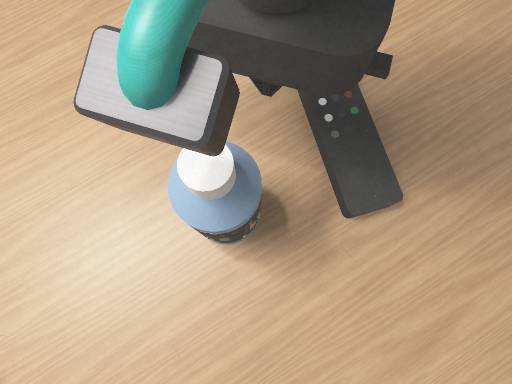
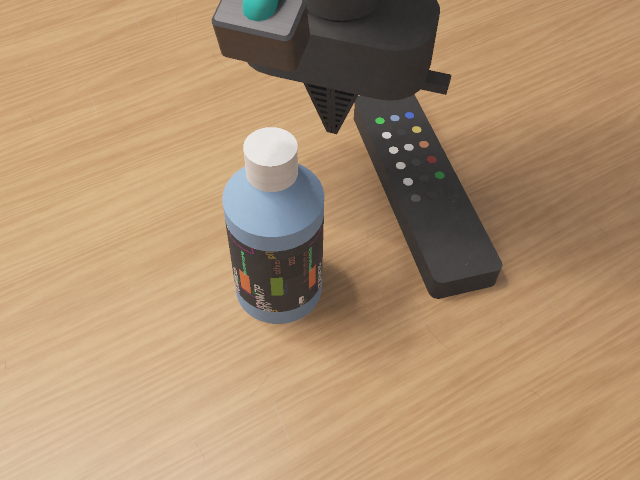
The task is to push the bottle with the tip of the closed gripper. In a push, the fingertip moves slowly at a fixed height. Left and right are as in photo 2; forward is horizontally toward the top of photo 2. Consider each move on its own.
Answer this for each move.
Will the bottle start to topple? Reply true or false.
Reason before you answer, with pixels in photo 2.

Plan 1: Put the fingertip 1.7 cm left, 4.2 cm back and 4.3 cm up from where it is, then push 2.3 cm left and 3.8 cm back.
Center of mass: (275, 236)
Path: (307, 124) to (263, 174)
The push is 11.8 cm up, and the edge of the base is 2.9 cm past the center of mass.
Tipping takes table friction over about 0.2, and most tables have more.
Answer: true

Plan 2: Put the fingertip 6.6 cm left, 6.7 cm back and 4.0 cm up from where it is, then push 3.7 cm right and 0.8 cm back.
Center of mass: (275, 236)
Path: (216, 160) to (283, 172)
The push is 11.5 cm up, and the edge of the base is 2.9 cm past the center of mass.
Tipping takes table friction over about 0.3, and most tables have more.
Answer: true
